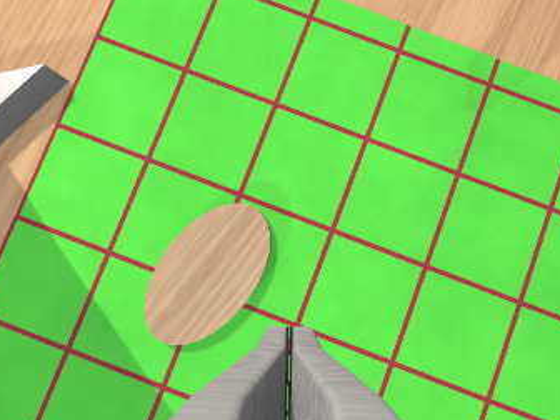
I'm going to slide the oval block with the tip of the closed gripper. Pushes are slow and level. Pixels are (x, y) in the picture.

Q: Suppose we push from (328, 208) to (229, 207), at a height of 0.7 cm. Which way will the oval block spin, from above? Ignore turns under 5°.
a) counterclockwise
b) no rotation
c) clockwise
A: a
